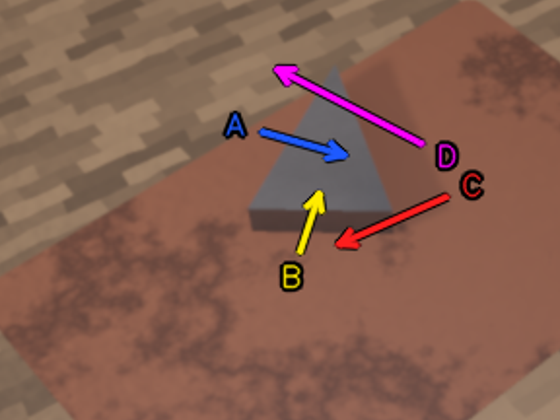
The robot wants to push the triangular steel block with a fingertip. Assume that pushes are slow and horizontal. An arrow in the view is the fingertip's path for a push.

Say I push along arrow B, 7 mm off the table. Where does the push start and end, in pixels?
From (300, 252) to (319, 194)

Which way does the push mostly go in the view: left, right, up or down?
up

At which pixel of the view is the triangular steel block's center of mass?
(326, 170)

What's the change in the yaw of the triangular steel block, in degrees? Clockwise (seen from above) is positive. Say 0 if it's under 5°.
0
